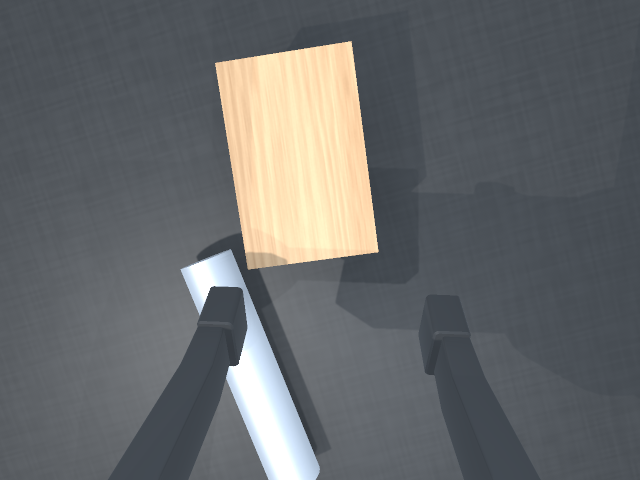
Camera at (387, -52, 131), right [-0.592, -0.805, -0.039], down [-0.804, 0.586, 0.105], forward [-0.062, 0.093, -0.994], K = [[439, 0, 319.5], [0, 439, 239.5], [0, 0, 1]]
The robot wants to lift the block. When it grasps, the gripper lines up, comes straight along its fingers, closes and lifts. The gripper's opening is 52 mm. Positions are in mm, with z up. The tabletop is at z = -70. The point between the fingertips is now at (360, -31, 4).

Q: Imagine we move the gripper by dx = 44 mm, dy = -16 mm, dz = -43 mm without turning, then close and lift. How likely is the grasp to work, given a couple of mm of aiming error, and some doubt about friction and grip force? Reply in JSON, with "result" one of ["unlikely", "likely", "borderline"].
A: {"result": "borderline"}

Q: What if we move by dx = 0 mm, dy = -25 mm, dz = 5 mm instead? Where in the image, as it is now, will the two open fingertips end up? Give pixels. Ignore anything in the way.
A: (311, 262) and (498, 269)

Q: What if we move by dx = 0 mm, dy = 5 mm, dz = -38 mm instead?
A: (255, 289) and (391, 294)
